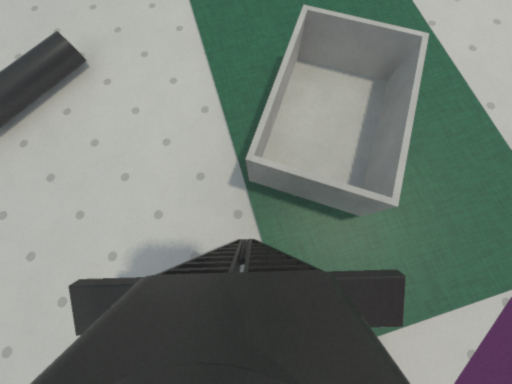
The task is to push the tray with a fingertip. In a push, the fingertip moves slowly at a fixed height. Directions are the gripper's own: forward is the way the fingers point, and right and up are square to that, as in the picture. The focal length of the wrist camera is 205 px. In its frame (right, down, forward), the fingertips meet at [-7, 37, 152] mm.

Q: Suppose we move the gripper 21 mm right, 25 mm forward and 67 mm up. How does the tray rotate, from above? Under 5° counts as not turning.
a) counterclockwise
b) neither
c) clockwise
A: c

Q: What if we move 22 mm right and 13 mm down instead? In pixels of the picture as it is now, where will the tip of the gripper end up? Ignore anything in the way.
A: [276, 256]
